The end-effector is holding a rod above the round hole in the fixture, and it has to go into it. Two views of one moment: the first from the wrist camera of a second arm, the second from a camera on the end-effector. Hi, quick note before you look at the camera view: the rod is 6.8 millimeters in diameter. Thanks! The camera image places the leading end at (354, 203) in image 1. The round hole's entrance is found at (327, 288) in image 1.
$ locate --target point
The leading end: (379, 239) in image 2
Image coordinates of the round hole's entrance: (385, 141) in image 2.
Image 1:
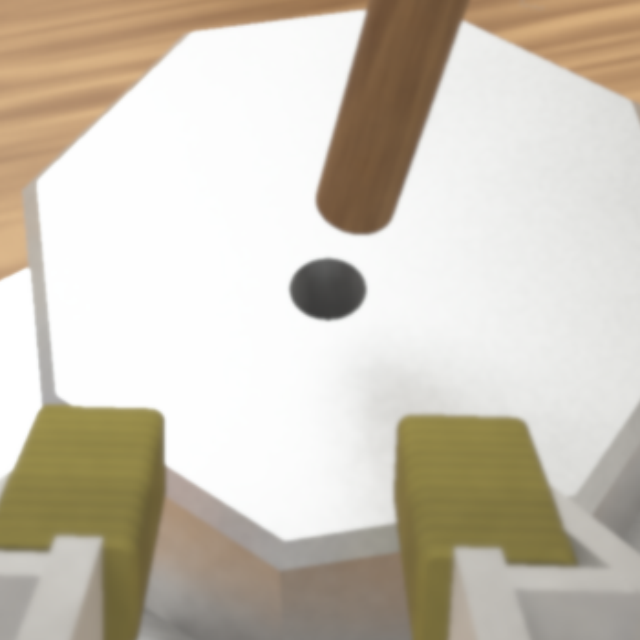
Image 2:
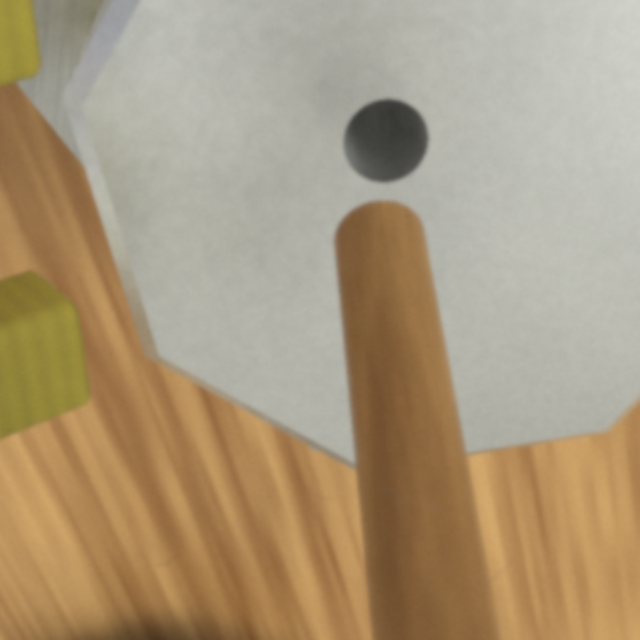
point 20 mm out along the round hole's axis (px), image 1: (329, 141)
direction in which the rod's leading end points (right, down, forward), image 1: [-0.16, 0.59, 0.79]
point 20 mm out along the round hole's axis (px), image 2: (407, 247)
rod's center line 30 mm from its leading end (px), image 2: (423, 549)
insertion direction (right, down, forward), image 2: [0.00, -0.61, 0.79]
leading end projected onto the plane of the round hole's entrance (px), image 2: (367, 166)
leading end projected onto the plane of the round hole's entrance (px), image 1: (351, 302)
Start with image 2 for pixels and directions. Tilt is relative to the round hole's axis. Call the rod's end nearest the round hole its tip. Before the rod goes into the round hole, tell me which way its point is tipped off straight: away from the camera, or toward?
Toward
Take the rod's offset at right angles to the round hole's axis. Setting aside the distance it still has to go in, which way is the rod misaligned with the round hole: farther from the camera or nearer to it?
Farther
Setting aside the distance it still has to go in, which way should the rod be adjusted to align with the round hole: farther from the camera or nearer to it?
Nearer
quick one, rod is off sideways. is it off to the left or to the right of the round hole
to the left
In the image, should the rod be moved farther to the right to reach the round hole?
Yes
